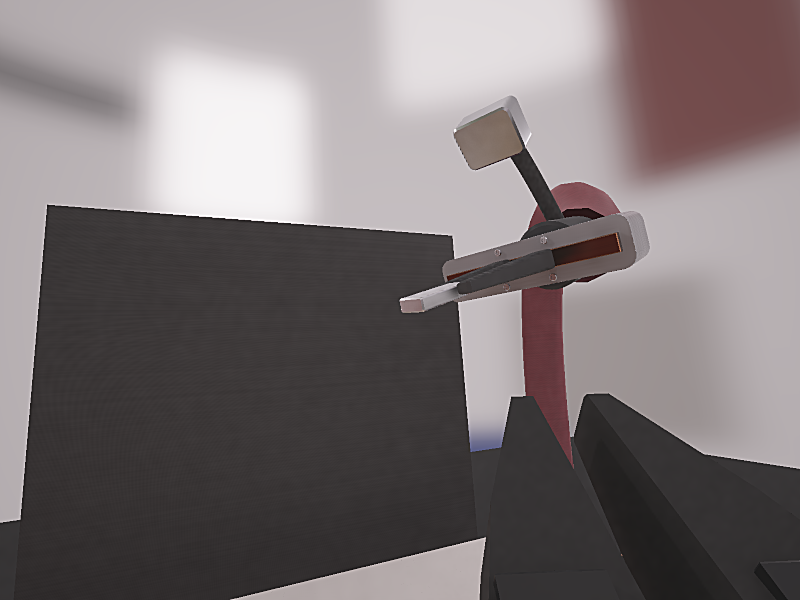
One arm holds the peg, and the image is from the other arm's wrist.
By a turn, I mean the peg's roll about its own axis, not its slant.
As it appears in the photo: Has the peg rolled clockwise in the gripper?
yes
